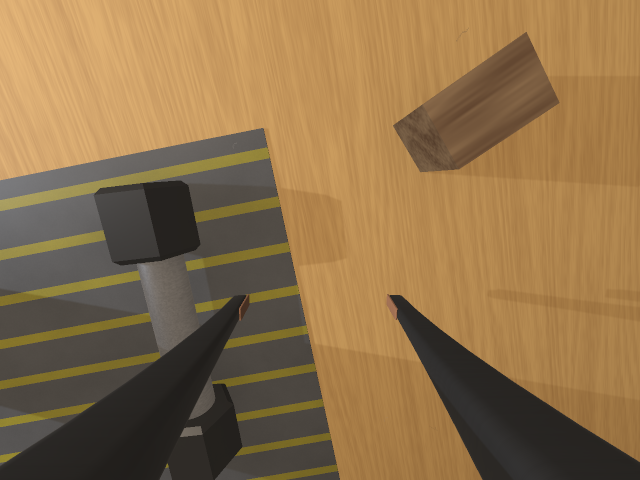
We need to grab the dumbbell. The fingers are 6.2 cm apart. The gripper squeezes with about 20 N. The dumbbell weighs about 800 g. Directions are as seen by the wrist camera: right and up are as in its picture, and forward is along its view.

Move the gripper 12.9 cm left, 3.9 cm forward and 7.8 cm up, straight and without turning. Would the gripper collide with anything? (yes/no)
yes

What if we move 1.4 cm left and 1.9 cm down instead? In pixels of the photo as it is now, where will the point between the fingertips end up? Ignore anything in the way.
(288, 340)

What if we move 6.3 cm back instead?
(316, 355)

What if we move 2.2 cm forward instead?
(319, 290)

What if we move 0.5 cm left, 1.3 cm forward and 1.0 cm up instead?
(307, 274)
